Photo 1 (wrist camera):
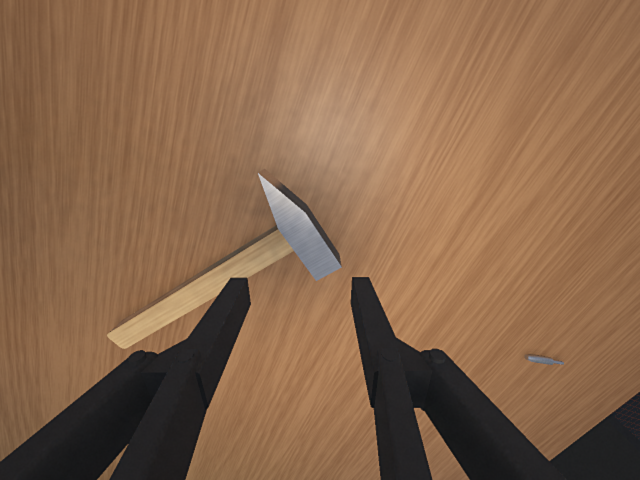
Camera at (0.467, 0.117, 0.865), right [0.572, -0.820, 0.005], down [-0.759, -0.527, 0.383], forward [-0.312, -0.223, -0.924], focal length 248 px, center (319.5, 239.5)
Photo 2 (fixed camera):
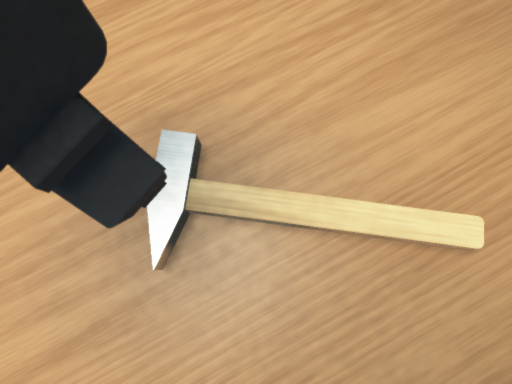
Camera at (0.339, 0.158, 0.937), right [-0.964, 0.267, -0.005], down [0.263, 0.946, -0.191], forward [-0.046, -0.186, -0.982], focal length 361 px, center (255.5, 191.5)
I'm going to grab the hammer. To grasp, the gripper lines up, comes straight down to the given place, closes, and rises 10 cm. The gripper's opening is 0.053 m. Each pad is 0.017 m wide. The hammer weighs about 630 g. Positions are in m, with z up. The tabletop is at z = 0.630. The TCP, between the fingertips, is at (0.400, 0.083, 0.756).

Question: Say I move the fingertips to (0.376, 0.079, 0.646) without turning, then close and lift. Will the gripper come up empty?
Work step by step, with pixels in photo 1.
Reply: Open fingertips: (269, 245) and (324, 245)
Their height above the table: 0.016 m
Way in: a finger hits the hammer at (324, 242).
Answer: Yes.
